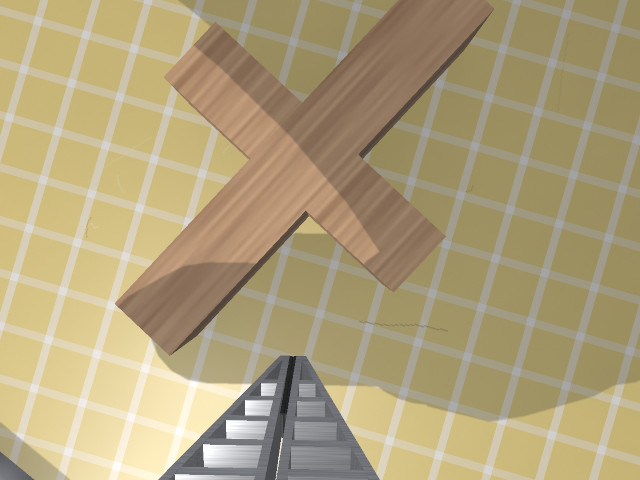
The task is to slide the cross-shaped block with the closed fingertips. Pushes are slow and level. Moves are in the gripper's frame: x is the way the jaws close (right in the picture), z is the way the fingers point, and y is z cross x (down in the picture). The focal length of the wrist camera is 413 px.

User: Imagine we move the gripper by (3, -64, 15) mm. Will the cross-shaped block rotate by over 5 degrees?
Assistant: No.
